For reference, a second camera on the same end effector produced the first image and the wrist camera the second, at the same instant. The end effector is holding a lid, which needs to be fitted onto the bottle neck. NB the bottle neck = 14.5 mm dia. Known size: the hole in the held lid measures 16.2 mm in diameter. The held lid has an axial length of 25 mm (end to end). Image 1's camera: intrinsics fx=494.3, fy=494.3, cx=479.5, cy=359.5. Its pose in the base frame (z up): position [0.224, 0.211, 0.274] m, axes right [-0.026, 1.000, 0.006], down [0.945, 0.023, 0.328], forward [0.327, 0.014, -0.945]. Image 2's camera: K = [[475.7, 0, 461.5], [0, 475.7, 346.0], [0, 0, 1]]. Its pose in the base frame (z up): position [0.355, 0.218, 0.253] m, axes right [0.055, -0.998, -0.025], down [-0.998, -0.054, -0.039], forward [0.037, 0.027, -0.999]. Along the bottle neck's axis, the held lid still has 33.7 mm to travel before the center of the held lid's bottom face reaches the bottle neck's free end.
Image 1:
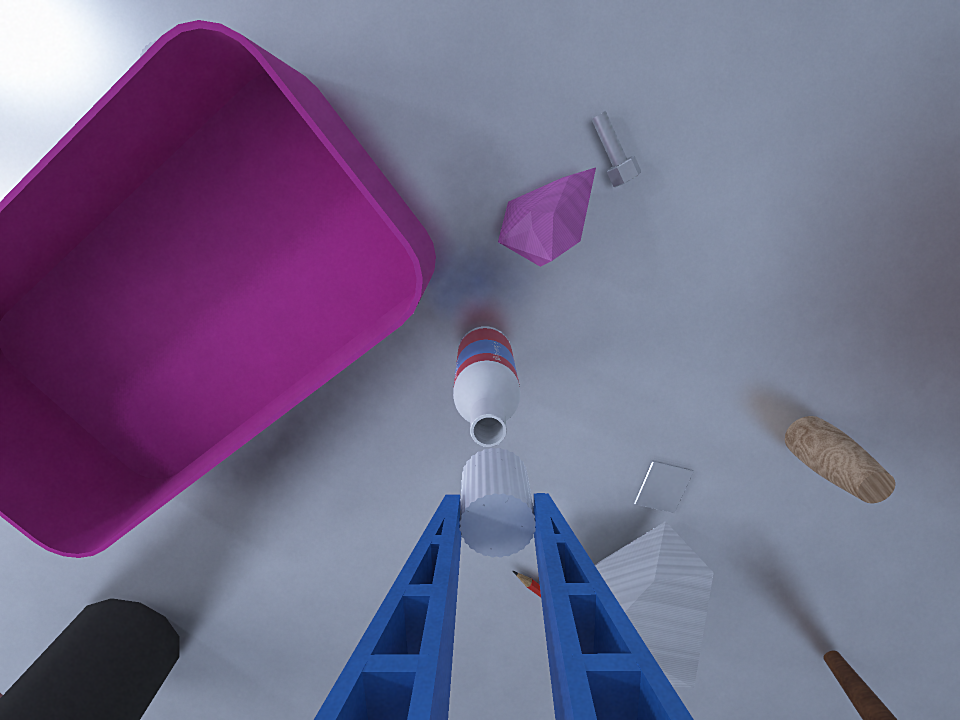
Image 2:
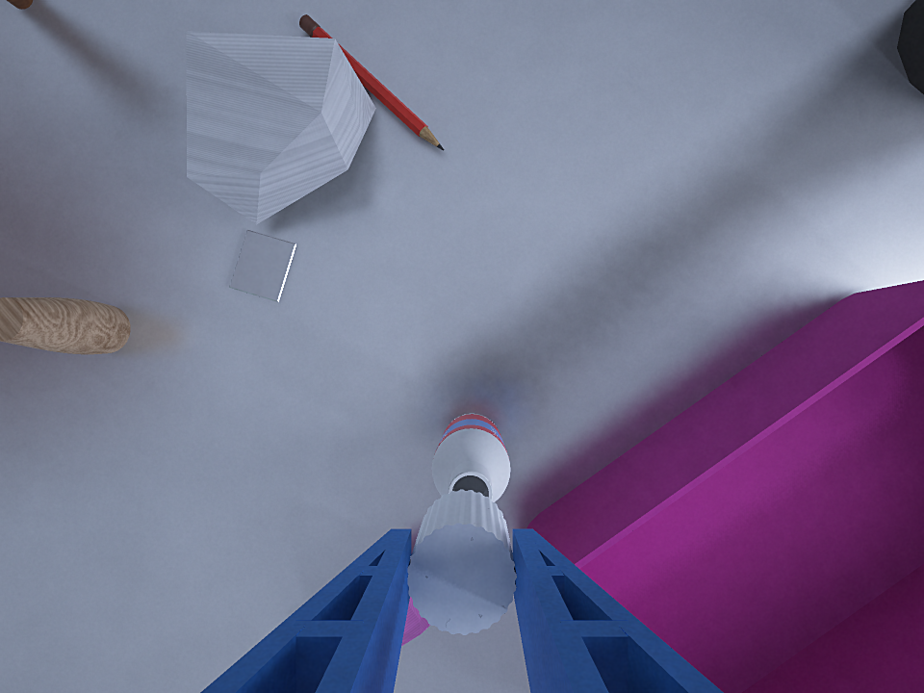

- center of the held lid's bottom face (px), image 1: (494, 476)
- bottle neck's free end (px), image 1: (488, 431)
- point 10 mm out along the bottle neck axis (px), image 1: (489, 443)
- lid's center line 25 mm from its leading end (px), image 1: (497, 525)
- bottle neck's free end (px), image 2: (470, 494)
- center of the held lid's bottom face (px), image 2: (464, 533)
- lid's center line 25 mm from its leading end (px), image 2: (461, 578)
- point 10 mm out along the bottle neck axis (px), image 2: (470, 503)
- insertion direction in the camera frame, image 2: [0.03, 0.04, 1.00]
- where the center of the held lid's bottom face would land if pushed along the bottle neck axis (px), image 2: (466, 495)
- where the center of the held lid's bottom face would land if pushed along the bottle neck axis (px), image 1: (491, 429)
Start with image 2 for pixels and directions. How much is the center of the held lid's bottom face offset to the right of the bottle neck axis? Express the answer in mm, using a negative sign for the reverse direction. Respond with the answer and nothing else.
-1
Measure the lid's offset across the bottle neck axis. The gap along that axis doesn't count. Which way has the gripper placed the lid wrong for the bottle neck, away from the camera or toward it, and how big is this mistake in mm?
Away from the camera, 1 mm.
